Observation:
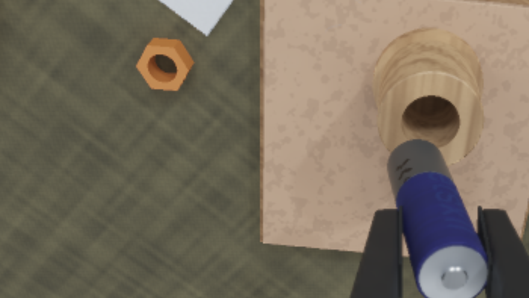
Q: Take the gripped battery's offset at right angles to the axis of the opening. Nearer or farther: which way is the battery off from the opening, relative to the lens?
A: Farther
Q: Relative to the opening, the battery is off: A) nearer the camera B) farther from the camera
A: B
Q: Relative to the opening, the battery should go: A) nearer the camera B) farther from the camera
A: A
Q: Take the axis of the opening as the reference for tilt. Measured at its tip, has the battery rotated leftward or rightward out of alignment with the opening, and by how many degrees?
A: Leftward, 7.6°
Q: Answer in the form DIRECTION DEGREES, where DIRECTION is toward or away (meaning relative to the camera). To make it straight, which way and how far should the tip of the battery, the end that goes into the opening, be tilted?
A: toward 3.3
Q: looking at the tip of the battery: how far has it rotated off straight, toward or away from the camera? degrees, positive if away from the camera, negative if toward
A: +3.3°
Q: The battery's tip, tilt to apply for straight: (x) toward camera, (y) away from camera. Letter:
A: x
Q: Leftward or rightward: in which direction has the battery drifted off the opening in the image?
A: Leftward
